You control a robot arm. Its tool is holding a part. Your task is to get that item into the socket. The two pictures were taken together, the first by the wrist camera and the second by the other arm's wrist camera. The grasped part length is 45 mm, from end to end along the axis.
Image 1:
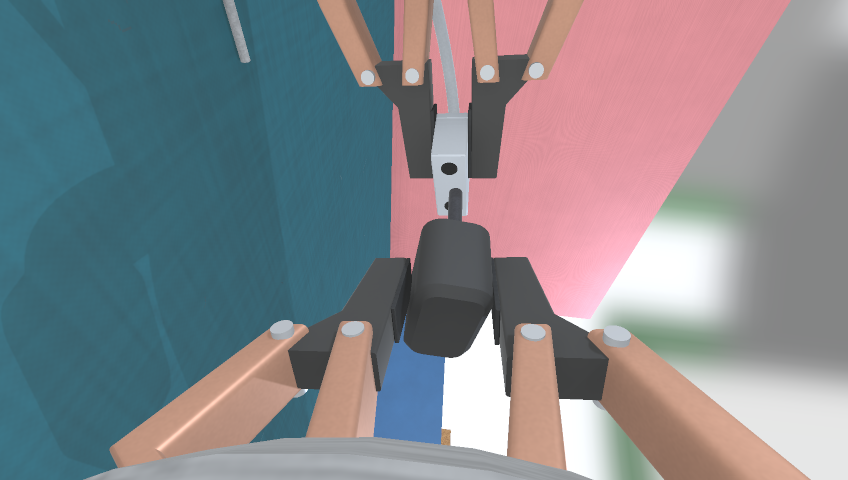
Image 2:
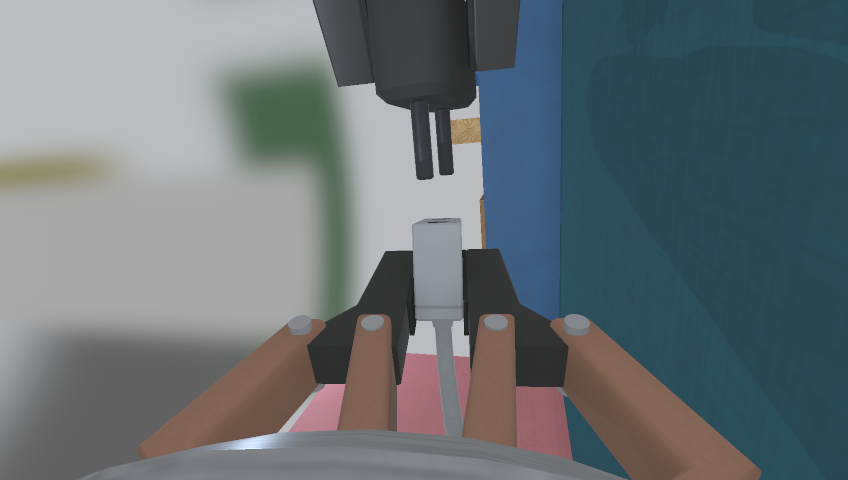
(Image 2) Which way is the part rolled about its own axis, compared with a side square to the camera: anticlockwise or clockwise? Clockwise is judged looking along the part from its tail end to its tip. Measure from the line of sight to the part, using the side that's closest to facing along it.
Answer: clockwise
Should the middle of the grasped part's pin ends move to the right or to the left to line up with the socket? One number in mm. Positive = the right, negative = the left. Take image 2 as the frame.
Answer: 0.4
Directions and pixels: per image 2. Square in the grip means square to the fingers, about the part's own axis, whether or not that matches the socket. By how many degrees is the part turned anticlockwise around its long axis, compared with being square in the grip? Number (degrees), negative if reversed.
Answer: -15
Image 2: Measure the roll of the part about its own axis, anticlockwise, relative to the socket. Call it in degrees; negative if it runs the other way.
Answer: -15
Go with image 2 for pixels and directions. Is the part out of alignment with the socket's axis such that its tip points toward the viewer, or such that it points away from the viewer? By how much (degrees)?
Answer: away, 6 degrees
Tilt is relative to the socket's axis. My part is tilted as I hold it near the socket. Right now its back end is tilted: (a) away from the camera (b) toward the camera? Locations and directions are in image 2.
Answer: b
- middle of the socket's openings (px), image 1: (450,188)
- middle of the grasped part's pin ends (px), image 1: (449,213)
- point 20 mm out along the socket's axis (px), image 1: (446,232)
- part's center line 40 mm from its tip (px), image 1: (445,314)
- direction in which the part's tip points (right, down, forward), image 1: [0.07, -0.73, 0.68]
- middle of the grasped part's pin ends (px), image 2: (436,177)
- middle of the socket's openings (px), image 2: (439,220)
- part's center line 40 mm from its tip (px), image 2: (424,17)
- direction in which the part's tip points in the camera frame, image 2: [0.08, 0.98, 0.20]
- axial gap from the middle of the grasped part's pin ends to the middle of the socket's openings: 11.9 mm
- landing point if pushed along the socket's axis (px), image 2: (438,220)
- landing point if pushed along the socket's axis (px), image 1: (451,188)
